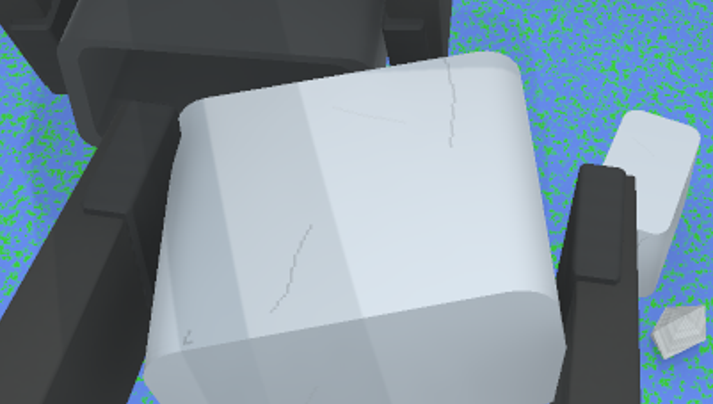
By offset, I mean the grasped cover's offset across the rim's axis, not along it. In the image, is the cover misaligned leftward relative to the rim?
No
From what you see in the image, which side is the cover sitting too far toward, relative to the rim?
The right
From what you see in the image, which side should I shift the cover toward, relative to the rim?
The left
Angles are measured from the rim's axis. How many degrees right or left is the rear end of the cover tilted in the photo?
7.3° right.
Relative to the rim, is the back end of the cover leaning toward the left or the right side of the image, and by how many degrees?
Toward the right side, 7.3 degrees
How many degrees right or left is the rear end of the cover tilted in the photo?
7.3° right.
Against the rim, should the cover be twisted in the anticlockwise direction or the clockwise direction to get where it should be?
clockwise
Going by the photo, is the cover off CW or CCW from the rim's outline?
It's off 12.5° CCW.
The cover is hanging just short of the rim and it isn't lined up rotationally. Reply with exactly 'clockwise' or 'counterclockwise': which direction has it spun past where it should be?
counterclockwise
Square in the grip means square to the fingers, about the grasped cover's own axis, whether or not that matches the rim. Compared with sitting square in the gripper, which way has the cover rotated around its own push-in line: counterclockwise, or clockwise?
It has rotated counterclockwise, by 12.7 degrees.
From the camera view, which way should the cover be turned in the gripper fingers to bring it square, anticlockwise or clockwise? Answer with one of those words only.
clockwise
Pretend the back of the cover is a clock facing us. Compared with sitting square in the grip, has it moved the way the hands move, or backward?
It has moved backward, 12.7°.
